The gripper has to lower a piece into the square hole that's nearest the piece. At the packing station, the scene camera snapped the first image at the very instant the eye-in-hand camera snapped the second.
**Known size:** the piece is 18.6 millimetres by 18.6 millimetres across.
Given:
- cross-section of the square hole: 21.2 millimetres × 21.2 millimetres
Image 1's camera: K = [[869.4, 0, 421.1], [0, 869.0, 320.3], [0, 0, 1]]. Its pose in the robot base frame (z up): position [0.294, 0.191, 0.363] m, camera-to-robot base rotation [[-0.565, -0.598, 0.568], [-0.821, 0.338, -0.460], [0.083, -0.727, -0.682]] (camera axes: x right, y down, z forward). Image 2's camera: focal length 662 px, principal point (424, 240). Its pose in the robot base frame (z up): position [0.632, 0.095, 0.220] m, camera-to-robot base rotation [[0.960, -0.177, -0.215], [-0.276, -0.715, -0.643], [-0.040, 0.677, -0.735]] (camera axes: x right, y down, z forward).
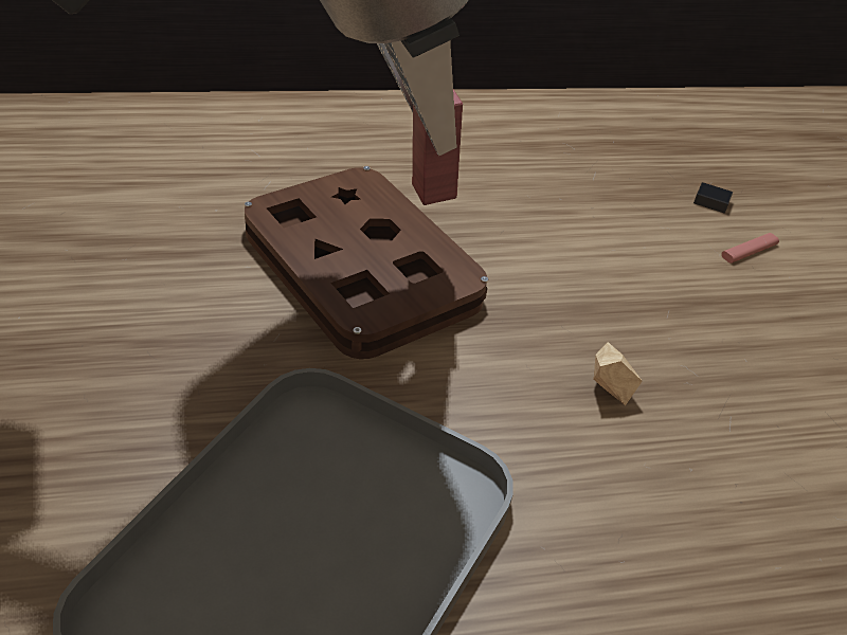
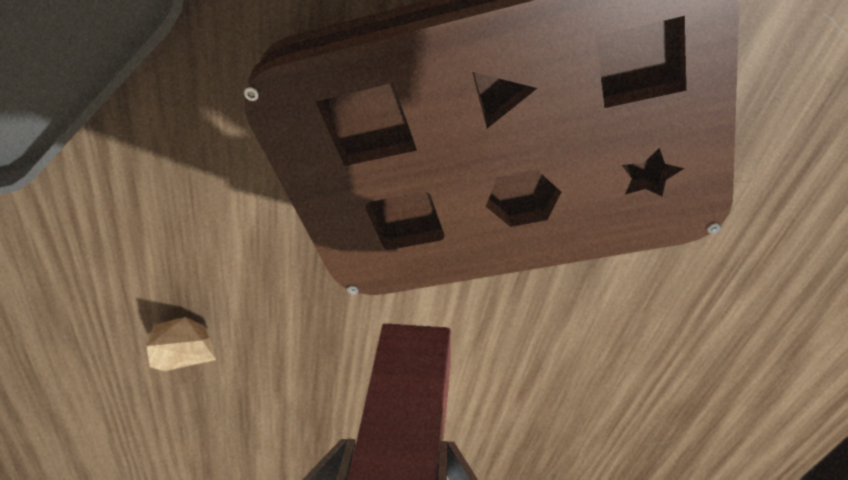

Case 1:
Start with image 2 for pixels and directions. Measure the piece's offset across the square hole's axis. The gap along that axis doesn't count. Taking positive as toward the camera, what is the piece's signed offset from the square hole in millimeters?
-6.7 mm
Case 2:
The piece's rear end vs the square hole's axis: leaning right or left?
left
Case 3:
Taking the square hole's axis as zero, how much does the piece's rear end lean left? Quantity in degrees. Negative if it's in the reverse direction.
4
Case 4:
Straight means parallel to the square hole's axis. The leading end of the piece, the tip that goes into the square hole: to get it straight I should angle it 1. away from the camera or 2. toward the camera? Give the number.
2
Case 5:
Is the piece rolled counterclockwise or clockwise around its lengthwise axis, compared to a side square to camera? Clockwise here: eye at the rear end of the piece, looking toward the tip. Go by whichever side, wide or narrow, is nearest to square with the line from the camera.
counterclockwise
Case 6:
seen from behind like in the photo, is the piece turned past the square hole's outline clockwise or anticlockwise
clockwise
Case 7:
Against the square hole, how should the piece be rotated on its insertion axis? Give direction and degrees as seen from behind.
Anticlockwise 15°
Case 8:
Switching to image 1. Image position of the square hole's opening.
(417, 266)
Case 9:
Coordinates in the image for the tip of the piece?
(434, 191)
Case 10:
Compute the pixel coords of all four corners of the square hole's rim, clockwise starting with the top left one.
(390, 261), (422, 250), (444, 271), (412, 284)
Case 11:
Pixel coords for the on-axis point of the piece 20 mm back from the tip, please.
(435, 160)
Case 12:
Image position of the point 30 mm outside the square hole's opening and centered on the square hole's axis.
(422, 222)
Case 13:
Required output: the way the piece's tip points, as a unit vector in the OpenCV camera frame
[-0.02, 0.66, 0.75]
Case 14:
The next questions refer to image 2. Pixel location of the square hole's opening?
(405, 221)
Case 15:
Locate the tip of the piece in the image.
(417, 347)
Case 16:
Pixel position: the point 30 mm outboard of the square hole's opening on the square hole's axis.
(399, 291)
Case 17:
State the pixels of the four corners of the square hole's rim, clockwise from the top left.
(363, 203), (428, 189), (446, 239), (384, 251)
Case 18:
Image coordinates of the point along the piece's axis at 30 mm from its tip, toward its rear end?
(402, 439)
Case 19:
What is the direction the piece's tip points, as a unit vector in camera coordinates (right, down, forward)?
[0.11, -0.60, 0.79]
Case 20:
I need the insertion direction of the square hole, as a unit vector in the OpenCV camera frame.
[0.04, -0.68, 0.74]
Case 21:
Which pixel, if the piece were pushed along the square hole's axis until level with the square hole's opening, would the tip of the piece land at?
(423, 238)
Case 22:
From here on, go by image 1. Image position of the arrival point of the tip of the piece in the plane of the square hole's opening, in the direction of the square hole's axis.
(426, 258)
